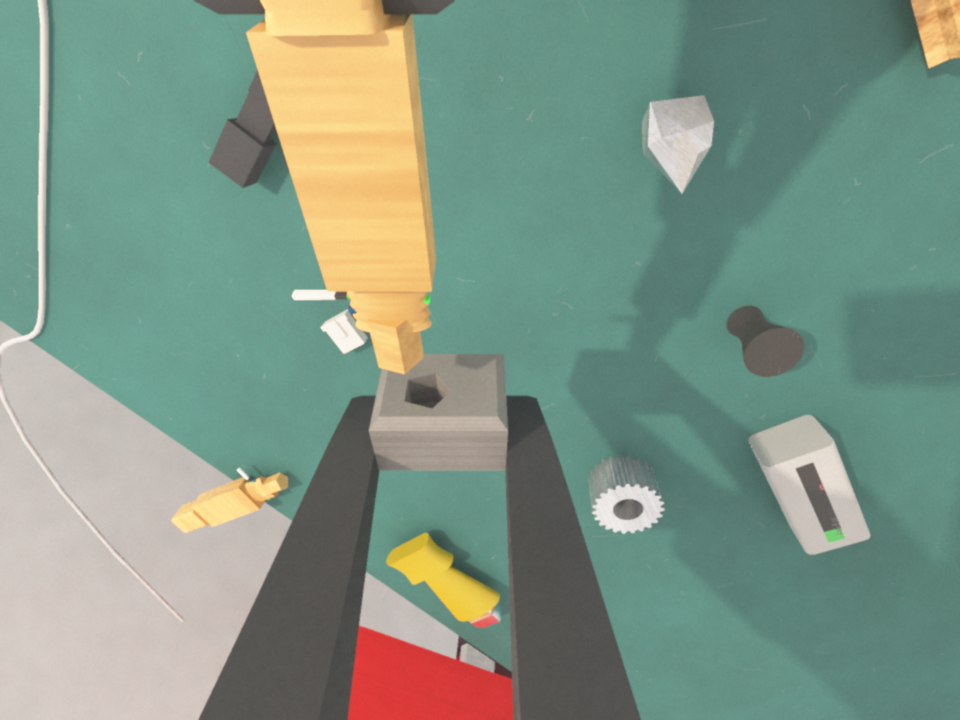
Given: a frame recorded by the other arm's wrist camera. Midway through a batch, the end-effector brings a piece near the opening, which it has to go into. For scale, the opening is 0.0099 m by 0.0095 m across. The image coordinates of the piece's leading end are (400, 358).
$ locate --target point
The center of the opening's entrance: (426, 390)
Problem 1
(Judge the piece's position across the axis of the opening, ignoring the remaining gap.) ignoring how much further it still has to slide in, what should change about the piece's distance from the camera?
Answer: make it farther

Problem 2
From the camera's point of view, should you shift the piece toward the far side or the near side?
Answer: The far side

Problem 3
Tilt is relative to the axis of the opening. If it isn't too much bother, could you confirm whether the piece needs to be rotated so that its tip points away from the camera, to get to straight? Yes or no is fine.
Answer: No
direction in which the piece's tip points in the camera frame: [0.01, 0.69, 0.73]

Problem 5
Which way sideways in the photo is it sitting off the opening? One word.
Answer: left

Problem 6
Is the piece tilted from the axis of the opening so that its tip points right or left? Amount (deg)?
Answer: right, 1°
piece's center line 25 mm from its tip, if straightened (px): (381, 239)
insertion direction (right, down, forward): [0.00, 0.72, 0.70]
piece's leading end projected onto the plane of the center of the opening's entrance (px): (406, 397)
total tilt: 3°
